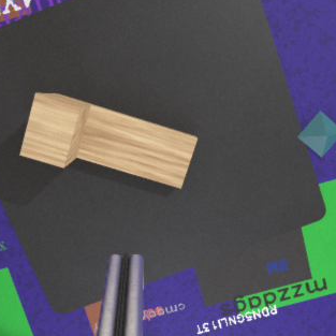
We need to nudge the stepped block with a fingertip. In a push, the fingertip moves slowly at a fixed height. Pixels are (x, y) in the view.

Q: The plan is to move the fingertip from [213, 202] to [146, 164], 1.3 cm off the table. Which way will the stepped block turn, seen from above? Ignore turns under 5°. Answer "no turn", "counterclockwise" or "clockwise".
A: no turn
